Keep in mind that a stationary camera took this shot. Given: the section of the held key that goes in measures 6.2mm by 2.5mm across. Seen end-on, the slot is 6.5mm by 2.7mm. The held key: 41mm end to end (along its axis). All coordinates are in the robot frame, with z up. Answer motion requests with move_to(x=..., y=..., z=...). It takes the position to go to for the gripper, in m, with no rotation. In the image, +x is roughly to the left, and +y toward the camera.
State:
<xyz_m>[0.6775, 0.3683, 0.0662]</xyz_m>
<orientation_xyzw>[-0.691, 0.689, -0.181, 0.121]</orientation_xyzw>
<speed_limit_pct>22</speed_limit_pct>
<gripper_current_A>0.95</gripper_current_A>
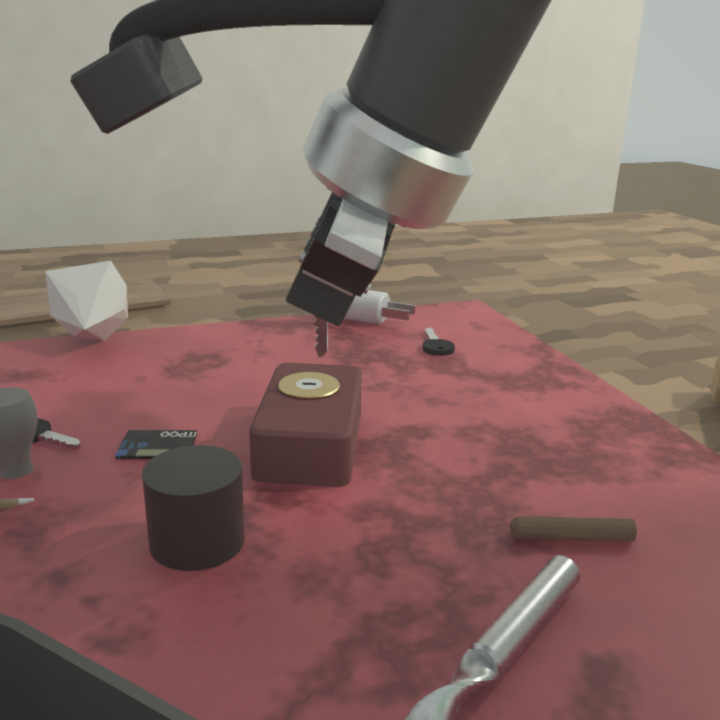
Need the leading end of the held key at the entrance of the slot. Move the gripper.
move_to(x=0.6829, y=0.3676, z=0.0516)
